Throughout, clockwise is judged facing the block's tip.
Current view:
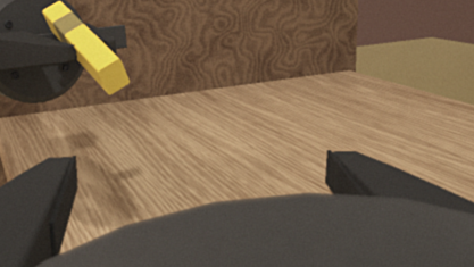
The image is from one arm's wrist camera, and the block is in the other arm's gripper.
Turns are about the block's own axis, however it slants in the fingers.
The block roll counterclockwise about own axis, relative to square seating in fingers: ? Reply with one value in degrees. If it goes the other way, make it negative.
+26.2

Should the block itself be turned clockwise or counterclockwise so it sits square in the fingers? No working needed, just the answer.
clockwise
